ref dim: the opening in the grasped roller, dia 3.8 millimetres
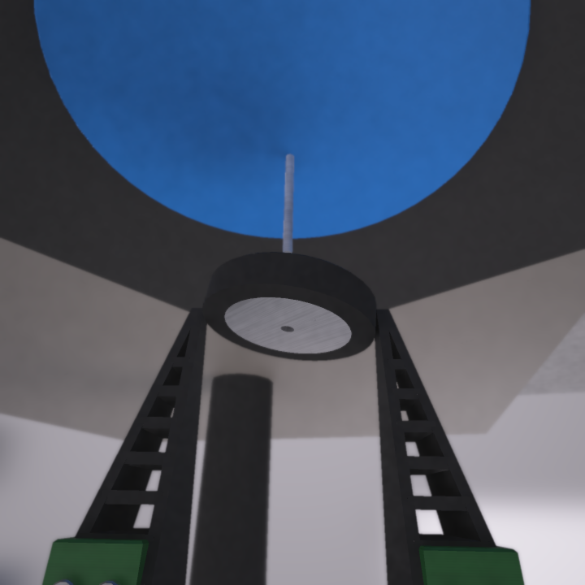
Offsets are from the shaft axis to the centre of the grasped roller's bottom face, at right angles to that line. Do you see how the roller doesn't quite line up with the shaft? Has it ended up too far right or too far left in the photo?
It's ended up too far right.

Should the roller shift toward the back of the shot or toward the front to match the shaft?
Toward the back

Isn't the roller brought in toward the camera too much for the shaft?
Yes

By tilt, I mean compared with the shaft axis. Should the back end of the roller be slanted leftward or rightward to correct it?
It should be slanted rightward.

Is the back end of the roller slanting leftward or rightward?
It slants leftward.

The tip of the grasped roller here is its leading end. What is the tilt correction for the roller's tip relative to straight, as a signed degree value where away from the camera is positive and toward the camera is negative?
-1.7°

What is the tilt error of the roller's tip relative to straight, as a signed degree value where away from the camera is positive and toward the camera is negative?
+1.7°
